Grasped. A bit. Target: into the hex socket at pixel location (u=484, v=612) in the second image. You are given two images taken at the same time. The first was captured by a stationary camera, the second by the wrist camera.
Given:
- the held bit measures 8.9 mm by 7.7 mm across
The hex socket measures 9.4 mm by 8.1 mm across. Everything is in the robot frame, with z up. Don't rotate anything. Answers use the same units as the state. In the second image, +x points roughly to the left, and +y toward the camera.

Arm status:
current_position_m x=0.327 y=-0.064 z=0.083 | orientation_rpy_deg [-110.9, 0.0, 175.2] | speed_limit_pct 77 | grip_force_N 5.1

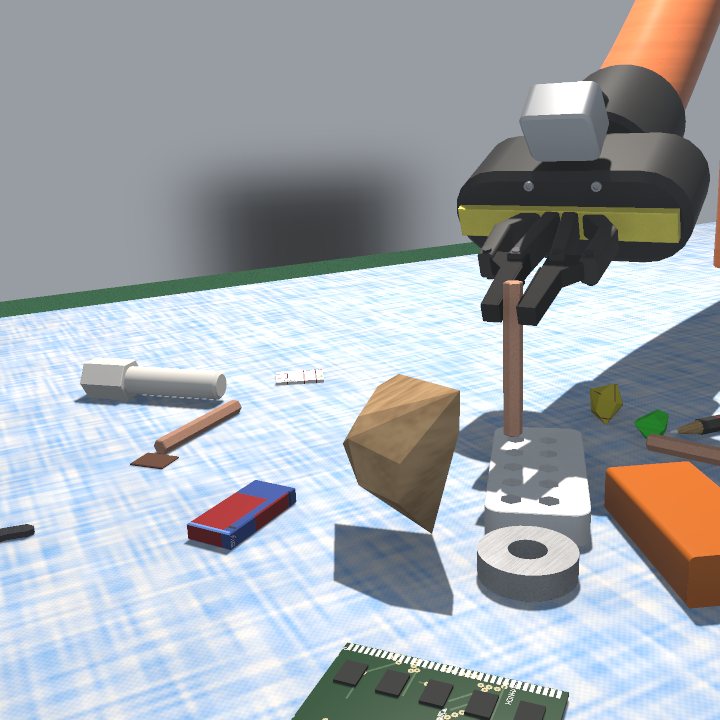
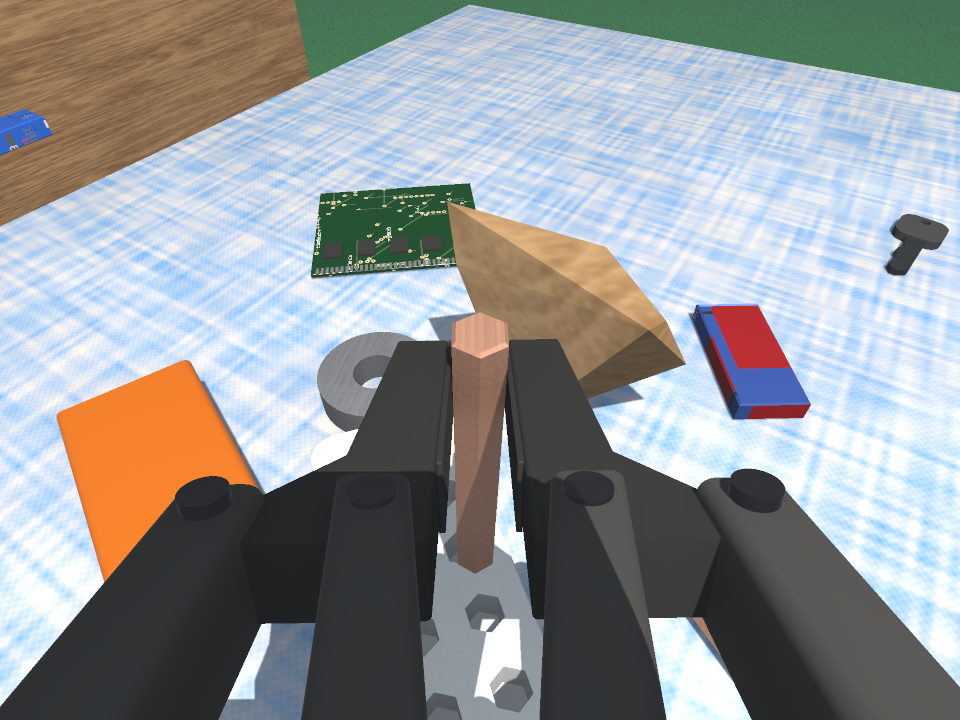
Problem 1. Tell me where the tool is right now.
x=0.327 y=-0.064 z=0.083
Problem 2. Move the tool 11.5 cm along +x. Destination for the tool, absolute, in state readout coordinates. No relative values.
x=0.442 y=-0.064 z=0.083
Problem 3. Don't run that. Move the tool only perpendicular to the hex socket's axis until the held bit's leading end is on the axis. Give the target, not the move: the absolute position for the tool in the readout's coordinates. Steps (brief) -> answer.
Now at x=0.327 y=-0.064 z=0.083
Move by x=-0.001 y=0.008 z=0.000
x: 0.327 - 0.001 = 0.326
y: -0.064 + 0.008 = -0.056
z: 0.083 + 0.000 = 0.083
Answer: x=0.326 y=-0.056 z=0.083
